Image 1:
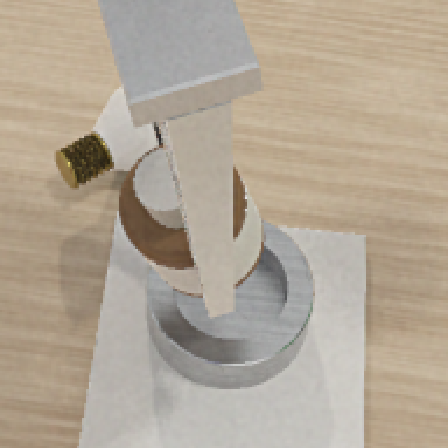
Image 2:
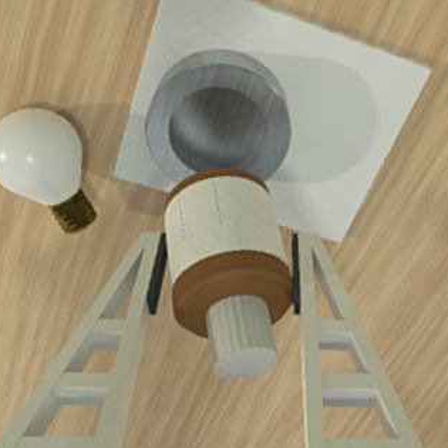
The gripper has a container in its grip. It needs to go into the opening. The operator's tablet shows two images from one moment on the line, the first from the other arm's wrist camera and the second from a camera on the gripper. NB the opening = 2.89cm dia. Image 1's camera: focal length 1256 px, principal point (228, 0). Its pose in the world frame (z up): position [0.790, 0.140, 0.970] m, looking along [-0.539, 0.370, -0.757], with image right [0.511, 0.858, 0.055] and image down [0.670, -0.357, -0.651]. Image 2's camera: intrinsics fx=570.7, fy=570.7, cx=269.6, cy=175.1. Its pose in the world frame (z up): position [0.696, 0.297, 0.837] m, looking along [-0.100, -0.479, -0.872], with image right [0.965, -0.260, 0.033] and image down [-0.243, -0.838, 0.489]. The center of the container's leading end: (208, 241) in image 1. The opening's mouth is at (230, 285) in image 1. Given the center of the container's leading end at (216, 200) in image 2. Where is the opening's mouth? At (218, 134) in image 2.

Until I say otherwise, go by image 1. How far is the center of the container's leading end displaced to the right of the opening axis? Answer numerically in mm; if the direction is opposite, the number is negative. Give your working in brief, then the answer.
Leading end at (208, 241), opening at (230, 285)
Gap along the axis ≈ 25.0 mm
Pushed straight in, it lands at (204, 292)
Its miss has a component of 25.5 px to the left
Scale that way ≈ 4.01 px/mm
Offset = 25.5 / 4.01 = 6.4 mm
Answer: -6.4
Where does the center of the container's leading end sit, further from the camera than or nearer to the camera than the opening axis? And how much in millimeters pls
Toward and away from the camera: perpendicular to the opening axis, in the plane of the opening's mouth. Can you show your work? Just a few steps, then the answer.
Image 1: leading end at (208, 241), opening at (230, 285)
Image 2: leading end at (216, 200), opening at (218, 134)
Let g be the gap along the axis, d the offset away from image 1's camera, and s the offset to the right in image 1
s ≈ -6.4 mm
In image 1 it looks 9.2 mm out along the axis: 0.47 g + 0.88 d + 0.02 s = 9.2
In image 2 it looks 16.8 mm out along the axis: 0.43 g - 0.2 d - 0.88 s = 16.8
Solving: g = 24.8 mm, d = -2.6 mm
Answer: 2.6 mm nearer
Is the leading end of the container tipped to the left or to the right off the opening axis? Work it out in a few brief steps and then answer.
Leading end at (208, 241)
30 mm back along its center line: (181, 202)
If it were straight, that would be at (214, 170)
The difference has a component of 29.1 px to the left
At about 4.66 px/mm, that's 29.1 / 4.66 = 6.2 mm
Its back end leans asin(6.2 / 30) = 12° that way, so its leading end points to the right
Answer: right
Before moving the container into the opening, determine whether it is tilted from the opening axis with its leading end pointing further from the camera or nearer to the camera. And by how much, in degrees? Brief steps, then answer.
Leading end at (208, 241)
30 mm back along its center line: (181, 202)
If it were straight, that would be at (214, 170)
The difference has a component of 30.3 px nearer to the camera
At about 4.01 px/mm, that's 30.3 / 4.01 = 7.6 mm
Its back end leans asin(7.6 / 30) = 15° that way, so its leading end points further from the camera
Answer: 15 deg further
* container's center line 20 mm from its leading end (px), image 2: (228, 263)
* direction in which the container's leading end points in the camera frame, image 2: [-0.19, -0.71, 0.68]
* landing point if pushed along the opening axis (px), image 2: (221, 155)
